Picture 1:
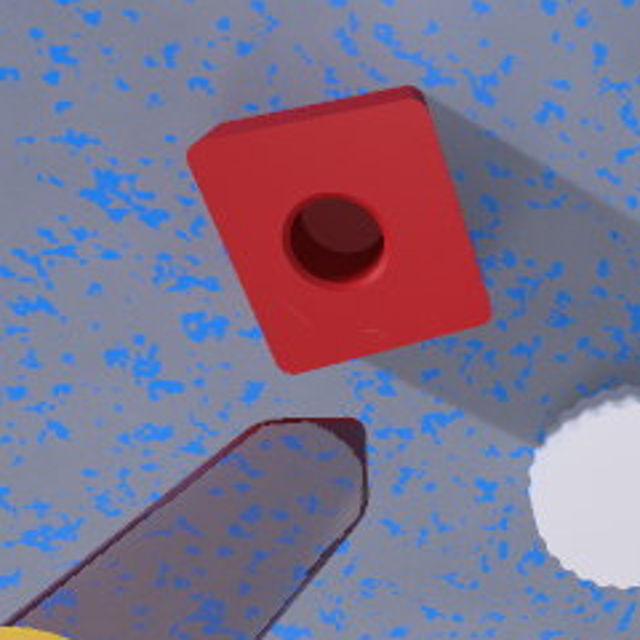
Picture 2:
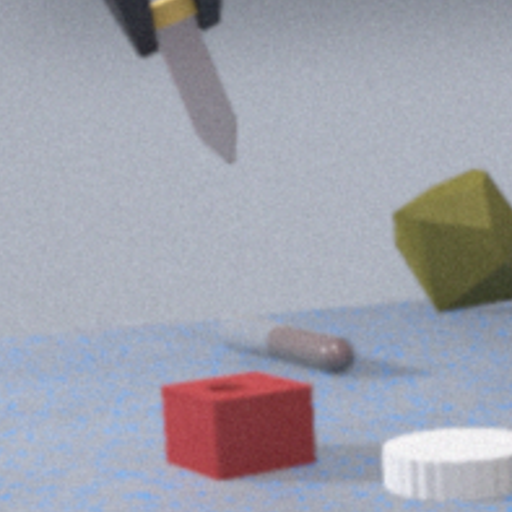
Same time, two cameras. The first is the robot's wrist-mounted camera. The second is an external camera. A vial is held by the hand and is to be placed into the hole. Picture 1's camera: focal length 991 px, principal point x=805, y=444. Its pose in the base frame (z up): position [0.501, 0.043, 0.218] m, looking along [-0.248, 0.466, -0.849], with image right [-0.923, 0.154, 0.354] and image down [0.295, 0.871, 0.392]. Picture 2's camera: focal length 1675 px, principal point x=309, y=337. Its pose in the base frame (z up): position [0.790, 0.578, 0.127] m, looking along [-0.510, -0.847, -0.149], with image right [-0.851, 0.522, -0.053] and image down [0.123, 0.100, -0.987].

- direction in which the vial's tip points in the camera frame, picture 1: [0.00, -0.42, 0.91]
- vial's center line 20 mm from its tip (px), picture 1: x=263, y=517
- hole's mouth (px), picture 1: x=337, y=242
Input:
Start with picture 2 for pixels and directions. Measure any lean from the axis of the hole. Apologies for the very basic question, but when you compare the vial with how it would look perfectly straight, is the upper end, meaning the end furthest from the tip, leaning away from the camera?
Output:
No
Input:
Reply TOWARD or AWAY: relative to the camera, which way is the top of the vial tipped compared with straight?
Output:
TOWARD
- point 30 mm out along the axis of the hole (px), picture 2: x=224, y=299
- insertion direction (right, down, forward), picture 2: [0.05, 0.99, 0.15]
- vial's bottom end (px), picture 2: x=231, y=162
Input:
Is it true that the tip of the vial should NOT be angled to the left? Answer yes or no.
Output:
no
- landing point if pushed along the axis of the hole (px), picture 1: x=366, y=268
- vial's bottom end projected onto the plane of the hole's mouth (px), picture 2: x=245, y=387
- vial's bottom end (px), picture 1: x=350, y=431
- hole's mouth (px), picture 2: x=230, y=386
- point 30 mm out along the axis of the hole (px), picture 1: x=328, y=287
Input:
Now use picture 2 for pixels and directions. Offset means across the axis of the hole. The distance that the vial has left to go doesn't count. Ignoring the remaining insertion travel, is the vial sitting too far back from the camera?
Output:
No.
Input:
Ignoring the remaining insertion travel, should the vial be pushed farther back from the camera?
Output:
Yes.
